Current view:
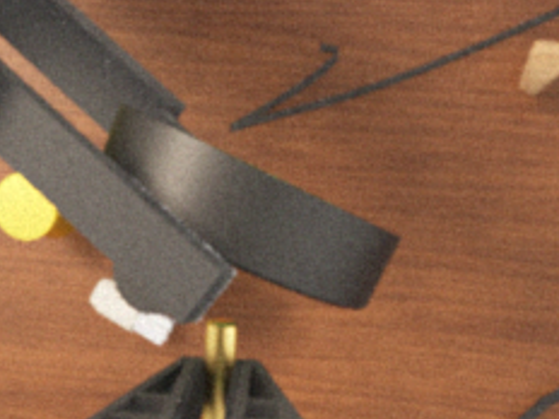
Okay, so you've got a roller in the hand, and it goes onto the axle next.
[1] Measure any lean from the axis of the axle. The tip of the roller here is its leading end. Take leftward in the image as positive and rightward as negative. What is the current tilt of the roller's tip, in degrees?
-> 21°
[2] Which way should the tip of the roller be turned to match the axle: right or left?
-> Right
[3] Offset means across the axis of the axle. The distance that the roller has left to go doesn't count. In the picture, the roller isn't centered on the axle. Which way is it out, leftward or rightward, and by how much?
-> Rightward, 1 mm
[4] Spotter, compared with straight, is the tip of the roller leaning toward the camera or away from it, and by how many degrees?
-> Away from the camera, 2°
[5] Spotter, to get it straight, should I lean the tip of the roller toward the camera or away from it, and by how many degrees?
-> Toward the camera, 2°
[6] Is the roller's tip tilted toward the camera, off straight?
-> No.
